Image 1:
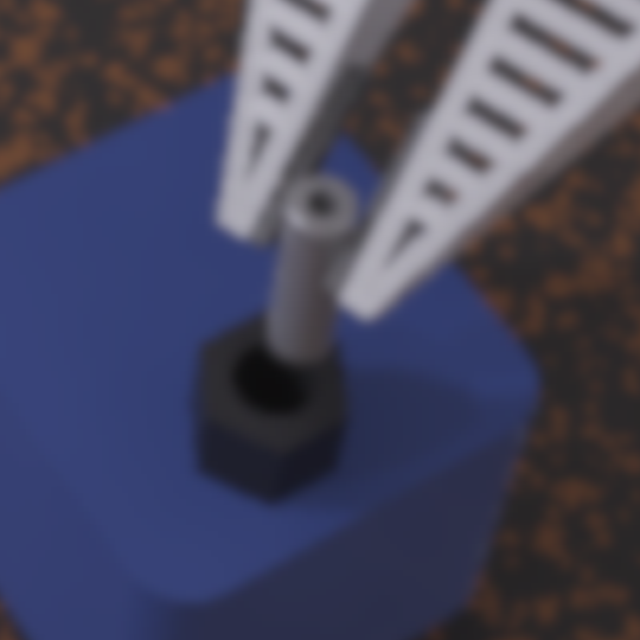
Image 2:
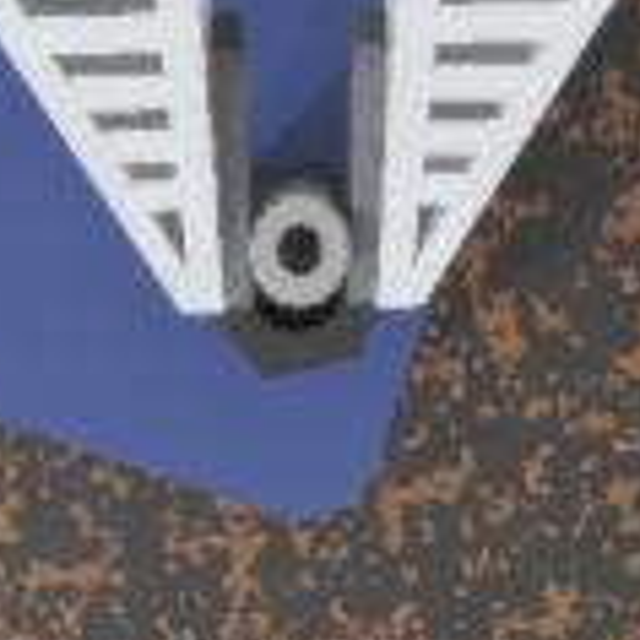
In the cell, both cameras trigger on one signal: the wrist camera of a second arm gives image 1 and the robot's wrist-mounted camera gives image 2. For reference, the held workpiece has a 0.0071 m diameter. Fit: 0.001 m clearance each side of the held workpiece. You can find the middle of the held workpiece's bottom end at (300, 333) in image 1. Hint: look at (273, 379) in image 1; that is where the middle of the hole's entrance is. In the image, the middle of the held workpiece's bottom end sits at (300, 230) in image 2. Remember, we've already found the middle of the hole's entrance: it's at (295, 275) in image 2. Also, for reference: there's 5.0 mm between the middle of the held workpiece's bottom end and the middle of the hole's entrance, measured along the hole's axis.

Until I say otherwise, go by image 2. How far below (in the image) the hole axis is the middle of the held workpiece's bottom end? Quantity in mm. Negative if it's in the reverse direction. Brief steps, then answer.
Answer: Tip at (300, 230), hole at (295, 275)
Gap along the axis ≈ 5.0 mm
Pushed straight in, it lands at (298, 227)
Its miss has a component of 47.5 px up in the image
Scale that way ≈ 13.09 px/mm
Offset = 47.5 / 13.09 = 3.6 mm
So: -3.6
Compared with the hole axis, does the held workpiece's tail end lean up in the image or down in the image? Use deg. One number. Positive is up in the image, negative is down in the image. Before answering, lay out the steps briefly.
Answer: Tip at (300, 230)
20 mm back along its center line: (300, 246)
If it were straight, that would be at (307, 246)
The difference has a component of 0.2 px up in the image
At about 15.6 px/mm, that's 0.2 / 15.6 = 0.0 mm
Its tail end leans asin(0.0 / 20) = 0° that way
So: 0
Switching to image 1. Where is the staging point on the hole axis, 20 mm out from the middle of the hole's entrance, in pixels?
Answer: (294, 278)
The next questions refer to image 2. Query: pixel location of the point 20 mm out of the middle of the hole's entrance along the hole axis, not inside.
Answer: (301, 296)
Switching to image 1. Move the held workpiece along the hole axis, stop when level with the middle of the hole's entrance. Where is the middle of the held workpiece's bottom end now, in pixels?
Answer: (295, 358)
